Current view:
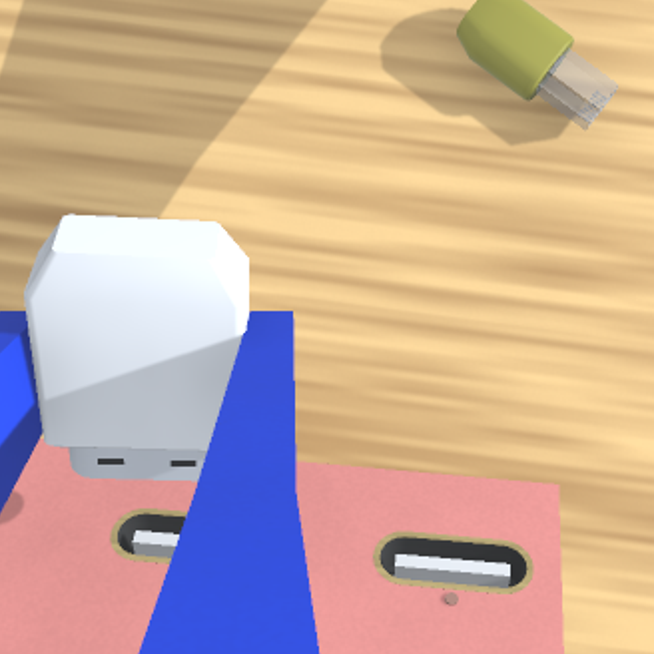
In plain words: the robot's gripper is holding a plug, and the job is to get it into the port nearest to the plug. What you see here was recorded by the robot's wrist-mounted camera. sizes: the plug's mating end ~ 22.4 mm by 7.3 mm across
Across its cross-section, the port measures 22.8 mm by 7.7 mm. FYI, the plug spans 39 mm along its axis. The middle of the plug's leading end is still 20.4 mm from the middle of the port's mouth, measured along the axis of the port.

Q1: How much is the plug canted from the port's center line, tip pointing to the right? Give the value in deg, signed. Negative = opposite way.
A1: -4
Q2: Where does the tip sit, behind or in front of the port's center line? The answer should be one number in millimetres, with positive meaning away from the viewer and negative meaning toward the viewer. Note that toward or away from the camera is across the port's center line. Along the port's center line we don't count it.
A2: -0.3
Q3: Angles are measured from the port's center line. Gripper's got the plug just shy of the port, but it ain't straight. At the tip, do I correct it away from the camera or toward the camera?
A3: Away
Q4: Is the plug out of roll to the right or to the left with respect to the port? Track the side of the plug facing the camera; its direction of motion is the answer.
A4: right
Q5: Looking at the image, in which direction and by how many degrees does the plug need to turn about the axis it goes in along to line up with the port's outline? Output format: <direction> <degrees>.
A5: clockwise 7
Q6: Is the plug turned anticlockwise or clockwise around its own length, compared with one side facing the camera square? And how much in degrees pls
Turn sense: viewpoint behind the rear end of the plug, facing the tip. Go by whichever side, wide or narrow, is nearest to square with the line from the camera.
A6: 9° clockwise
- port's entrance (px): [190, 538]
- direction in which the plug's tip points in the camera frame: [-0.09, 0.79, 0.61]
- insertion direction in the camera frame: [-0.05, 0.72, 0.69]
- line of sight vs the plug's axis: 45°
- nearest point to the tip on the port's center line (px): [179, 455]
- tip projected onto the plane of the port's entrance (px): [165, 545]
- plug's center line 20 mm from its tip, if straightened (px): [135, 366]
